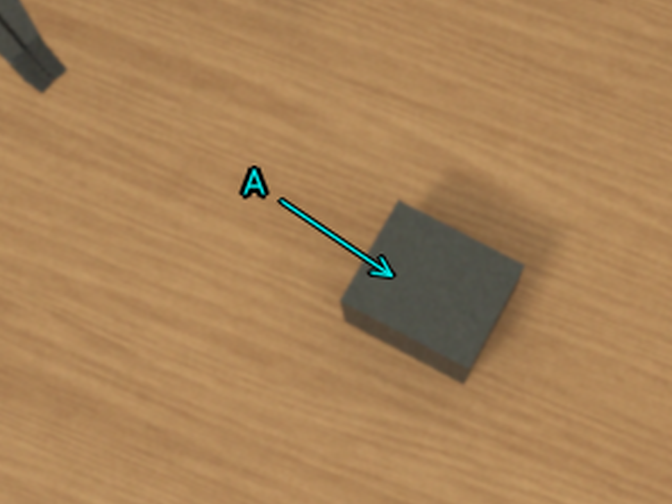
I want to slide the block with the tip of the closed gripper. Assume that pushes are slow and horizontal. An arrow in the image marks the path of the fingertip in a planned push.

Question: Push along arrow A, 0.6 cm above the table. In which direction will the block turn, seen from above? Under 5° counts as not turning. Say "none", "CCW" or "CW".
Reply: none
